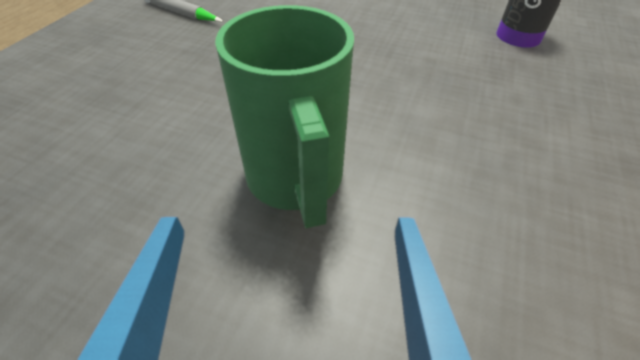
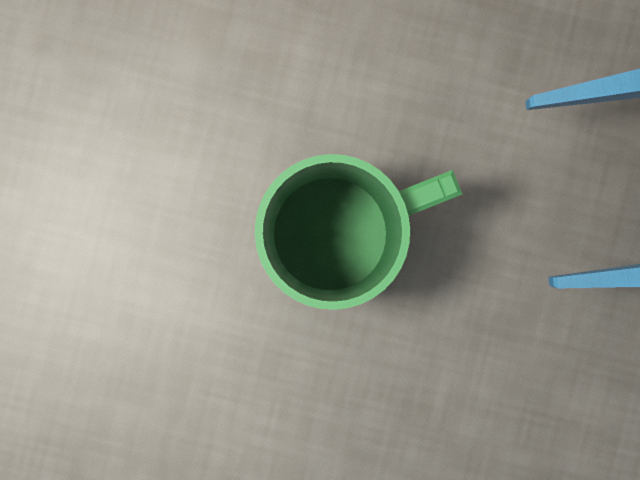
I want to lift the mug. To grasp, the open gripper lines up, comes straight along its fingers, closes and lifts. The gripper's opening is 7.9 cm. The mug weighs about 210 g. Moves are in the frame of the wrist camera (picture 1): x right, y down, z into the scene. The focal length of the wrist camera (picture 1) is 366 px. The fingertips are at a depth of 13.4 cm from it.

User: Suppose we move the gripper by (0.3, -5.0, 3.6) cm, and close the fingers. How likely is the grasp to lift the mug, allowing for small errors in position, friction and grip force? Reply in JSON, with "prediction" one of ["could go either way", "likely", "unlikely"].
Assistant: {"prediction": "likely"}

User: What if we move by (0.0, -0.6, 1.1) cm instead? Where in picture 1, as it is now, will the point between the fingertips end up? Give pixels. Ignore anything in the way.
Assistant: (291, 204)

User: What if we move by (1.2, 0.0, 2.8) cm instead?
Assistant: (321, 216)

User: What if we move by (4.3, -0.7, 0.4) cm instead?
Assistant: (404, 204)

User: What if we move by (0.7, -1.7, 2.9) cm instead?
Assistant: (311, 177)

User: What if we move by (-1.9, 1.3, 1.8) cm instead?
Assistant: (247, 250)

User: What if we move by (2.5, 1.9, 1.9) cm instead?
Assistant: (351, 264)

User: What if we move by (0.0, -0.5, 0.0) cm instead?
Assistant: (288, 210)
